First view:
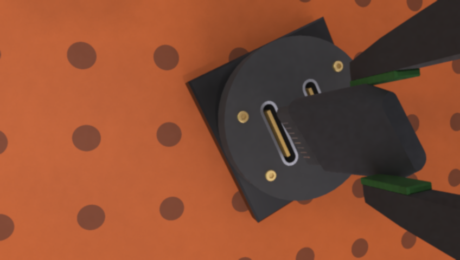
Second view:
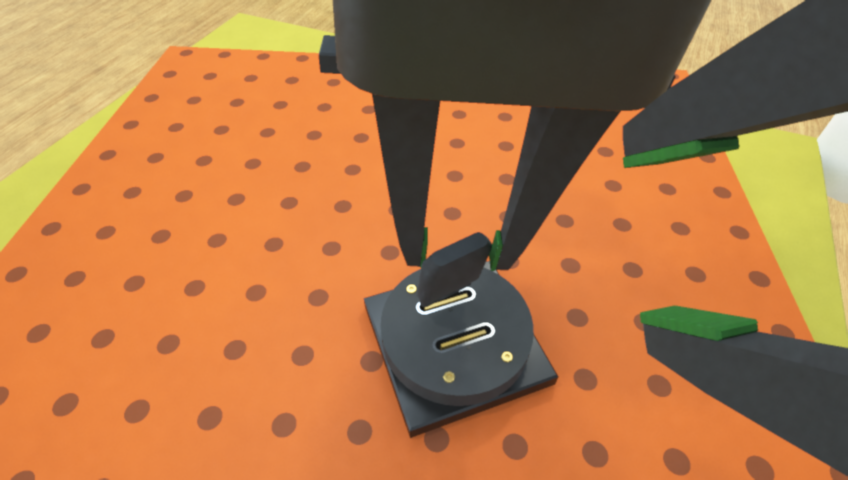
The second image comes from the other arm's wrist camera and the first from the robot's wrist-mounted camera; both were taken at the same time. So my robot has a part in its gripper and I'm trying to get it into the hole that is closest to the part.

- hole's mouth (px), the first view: [279, 133]
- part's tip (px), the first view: [296, 136]
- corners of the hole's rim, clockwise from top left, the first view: [261, 108], [271, 102], [297, 158], [287, 164]
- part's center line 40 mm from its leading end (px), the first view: [391, 132]
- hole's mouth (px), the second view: [446, 300]
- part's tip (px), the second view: [446, 291]
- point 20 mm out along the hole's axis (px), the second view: [447, 275]
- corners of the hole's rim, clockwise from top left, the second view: [418, 304], [469, 288], [474, 296], [421, 313]
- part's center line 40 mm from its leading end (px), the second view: [458, 253]
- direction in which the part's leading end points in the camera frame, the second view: [-0.08, 0.48, 0.87]
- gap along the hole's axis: 10 mm
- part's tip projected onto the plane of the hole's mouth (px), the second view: [445, 304]
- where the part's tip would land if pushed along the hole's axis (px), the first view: [284, 134]

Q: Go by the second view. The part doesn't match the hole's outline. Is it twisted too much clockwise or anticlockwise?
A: anticlockwise

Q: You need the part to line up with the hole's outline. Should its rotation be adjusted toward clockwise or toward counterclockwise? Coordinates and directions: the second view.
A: It should be adjusted toward clockwise.

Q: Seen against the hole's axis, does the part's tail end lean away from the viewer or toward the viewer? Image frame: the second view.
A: toward

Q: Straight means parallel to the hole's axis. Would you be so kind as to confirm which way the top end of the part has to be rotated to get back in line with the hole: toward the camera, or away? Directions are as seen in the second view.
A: Away

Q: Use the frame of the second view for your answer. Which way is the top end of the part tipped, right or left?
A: It's tipped right.

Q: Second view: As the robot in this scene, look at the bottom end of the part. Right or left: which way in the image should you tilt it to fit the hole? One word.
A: right

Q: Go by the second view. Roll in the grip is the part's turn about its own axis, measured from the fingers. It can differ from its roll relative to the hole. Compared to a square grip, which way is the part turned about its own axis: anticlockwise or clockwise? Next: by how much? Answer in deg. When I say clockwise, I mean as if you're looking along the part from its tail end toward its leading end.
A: anticlockwise, 30°

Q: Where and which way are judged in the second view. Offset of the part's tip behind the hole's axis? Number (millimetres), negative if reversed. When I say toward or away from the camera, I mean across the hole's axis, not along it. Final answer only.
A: -2

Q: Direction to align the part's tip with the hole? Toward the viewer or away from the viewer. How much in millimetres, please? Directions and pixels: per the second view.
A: away, 2 mm

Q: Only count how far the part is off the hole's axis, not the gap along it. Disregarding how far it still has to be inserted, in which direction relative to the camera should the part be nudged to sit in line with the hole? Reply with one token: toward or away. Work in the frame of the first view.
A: toward

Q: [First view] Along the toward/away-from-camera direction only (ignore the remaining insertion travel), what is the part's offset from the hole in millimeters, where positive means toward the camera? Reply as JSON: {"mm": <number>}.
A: {"mm": -2}
